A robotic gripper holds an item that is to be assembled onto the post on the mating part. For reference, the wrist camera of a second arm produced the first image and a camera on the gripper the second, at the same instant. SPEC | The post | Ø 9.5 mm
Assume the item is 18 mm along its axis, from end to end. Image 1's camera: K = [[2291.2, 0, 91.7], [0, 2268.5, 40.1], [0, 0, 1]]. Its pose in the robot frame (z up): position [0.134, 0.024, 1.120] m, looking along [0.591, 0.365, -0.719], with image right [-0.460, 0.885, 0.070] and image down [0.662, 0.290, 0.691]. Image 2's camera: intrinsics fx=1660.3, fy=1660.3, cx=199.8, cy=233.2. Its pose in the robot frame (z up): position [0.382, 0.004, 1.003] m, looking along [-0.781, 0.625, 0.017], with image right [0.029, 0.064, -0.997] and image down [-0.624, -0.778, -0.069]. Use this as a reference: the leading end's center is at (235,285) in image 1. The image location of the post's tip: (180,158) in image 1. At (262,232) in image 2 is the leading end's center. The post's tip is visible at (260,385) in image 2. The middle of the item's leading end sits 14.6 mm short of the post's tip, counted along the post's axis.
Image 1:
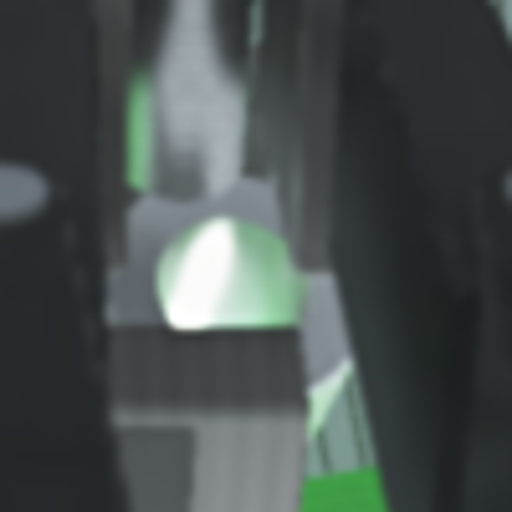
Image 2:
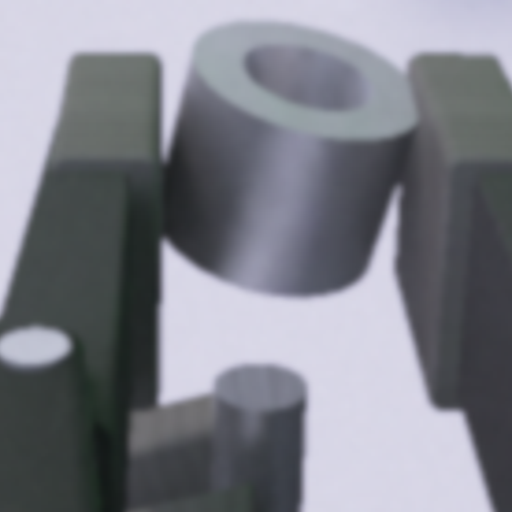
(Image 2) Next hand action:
Swing the item's tail end 13 degrees left and 7 degrees to the far side, pivoting on its leading end. Shift the item 5.0 mm to the near side. Then push it straight on.
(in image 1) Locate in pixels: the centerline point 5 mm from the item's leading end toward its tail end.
(222,315)
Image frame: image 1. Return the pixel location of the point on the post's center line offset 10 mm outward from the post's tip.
(176,247)
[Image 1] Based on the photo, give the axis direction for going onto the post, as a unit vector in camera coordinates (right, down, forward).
[0.01, -0.75, -0.66]
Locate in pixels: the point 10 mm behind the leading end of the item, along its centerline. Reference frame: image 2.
(287,147)
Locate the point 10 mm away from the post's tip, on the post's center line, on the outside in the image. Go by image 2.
(263,297)
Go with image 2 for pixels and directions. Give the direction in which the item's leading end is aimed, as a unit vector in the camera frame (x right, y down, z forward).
[-0.22, 0.82, 0.53]
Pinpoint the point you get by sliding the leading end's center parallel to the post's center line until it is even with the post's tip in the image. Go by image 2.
(259,361)
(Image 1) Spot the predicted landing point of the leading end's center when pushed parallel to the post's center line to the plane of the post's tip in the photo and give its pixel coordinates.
(245,158)
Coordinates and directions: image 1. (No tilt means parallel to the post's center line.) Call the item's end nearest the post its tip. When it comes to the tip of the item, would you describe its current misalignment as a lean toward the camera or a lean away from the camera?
Toward
